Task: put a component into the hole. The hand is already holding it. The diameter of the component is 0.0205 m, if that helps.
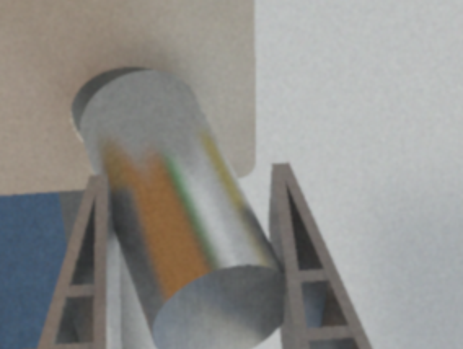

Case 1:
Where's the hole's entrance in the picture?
[132, 116]
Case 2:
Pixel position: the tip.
[139, 120]
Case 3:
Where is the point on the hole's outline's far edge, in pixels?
[132, 161]
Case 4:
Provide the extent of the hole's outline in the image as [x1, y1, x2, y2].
[70, 66, 193, 161]
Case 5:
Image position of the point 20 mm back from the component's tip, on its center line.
[173, 199]
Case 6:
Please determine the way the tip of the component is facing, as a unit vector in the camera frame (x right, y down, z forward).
[-0.30, -0.66, 0.68]
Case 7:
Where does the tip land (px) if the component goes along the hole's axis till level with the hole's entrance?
[139, 101]
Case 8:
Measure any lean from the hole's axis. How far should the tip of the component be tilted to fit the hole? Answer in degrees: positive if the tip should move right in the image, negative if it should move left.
+15°
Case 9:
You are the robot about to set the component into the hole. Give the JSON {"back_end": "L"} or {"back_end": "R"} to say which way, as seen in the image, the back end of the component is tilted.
{"back_end": "R"}
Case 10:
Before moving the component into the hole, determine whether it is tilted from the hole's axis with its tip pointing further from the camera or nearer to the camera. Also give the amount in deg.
Further, 1°
